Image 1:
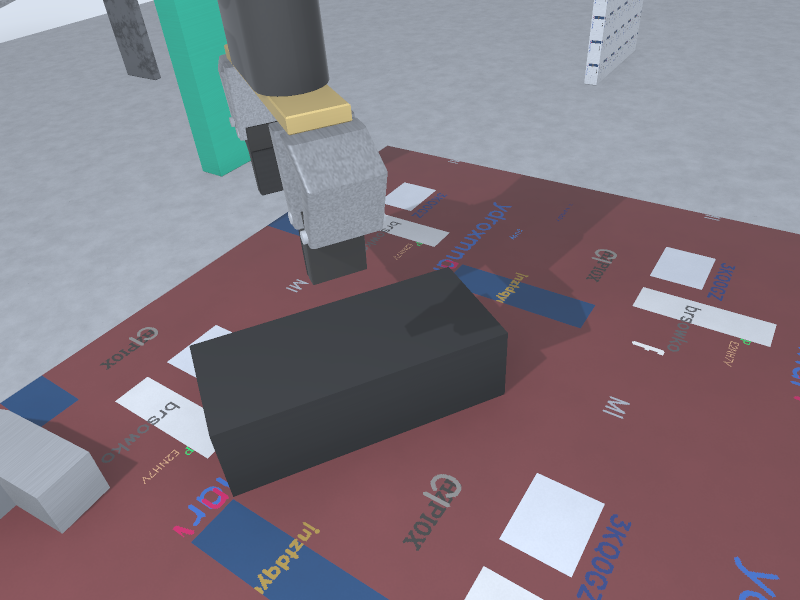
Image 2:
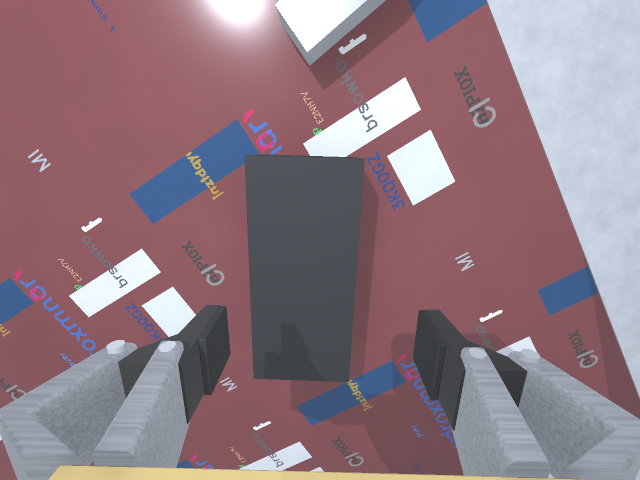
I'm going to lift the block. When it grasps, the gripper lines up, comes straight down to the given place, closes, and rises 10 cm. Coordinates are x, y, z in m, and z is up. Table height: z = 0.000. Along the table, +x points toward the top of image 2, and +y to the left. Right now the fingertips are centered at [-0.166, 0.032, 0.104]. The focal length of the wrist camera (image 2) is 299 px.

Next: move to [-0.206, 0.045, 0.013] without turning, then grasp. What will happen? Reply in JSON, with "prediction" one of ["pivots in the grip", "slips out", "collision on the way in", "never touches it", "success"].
{"prediction": "success"}

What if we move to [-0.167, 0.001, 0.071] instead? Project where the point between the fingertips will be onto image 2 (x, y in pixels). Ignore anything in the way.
[384, 297]

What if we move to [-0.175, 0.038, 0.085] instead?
[309, 325]
